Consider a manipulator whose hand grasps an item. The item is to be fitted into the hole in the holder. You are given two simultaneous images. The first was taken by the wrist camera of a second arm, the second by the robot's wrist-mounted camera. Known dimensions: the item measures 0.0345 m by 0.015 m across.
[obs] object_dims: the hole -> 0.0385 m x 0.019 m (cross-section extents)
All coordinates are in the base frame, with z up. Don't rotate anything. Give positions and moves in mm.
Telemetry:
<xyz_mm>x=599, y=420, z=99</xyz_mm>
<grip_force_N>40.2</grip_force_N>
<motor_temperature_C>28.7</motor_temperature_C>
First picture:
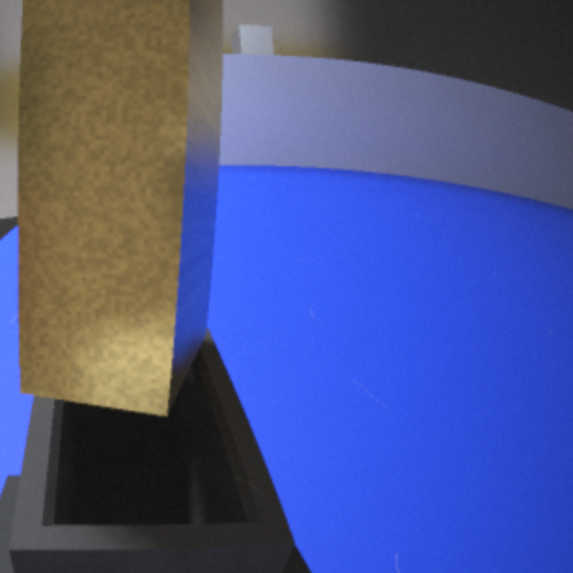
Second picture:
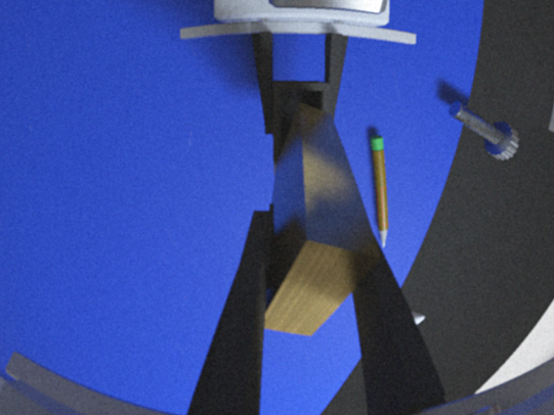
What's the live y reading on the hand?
420

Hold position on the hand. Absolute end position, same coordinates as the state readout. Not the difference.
x=599, y=420, z=99
